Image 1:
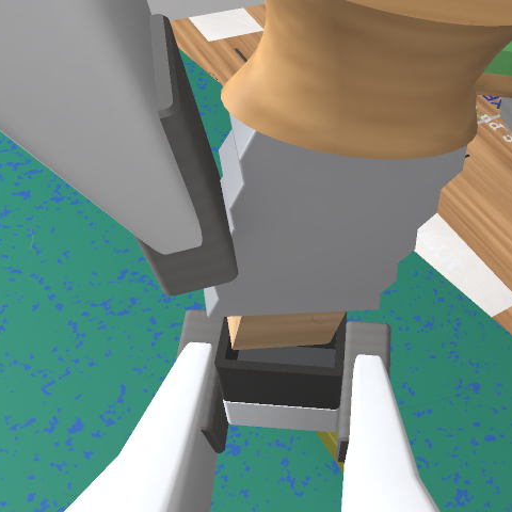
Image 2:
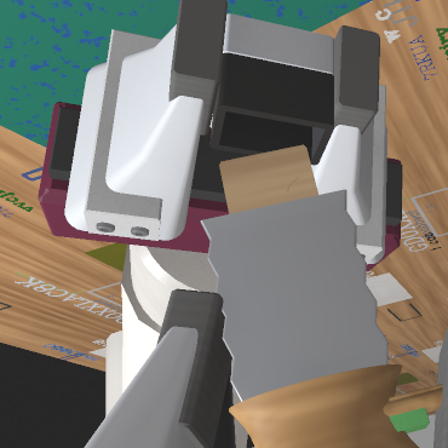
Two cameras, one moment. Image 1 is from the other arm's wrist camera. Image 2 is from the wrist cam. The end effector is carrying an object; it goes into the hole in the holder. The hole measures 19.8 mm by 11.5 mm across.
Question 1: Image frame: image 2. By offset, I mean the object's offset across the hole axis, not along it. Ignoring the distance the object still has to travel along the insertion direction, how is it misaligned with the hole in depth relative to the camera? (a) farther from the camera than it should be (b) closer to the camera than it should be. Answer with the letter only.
a
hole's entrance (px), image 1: (283, 336)
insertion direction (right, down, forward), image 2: [-0.04, -0.90, 0.43]
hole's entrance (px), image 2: (271, 137)
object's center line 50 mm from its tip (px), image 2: (320, 402)
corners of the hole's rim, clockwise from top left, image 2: (225, 111), (325, 129), (311, 160), (218, 145)
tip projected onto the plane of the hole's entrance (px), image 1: (277, 343)
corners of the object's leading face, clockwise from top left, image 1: (227, 307), (315, 303), (326, 343), (233, 350)
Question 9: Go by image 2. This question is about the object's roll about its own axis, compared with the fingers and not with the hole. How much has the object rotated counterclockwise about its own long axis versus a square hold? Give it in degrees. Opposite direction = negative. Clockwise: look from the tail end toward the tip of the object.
-1.0
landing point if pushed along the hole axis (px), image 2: (266, 140)
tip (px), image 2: (265, 164)
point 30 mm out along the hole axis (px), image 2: (265, 269)
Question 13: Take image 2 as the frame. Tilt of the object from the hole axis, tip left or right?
left
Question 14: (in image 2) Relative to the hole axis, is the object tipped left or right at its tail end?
right
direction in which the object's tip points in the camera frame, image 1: [-0.27, 0.58, 0.77]
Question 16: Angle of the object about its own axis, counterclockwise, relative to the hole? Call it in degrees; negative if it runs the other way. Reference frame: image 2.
17.4
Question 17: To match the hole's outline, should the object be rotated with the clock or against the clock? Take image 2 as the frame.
with
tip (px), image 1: (276, 325)
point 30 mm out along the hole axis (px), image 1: (277, 224)
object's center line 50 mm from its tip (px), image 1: (365, 90)
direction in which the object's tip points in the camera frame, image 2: [-0.26, -0.90, 0.34]
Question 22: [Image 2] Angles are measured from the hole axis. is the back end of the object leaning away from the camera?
yes
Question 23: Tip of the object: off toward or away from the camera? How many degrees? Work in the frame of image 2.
Toward, 2.2°
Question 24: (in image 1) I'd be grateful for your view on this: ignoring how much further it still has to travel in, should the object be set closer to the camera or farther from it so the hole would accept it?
farther
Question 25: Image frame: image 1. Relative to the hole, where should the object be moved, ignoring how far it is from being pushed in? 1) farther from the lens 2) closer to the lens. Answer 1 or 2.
1
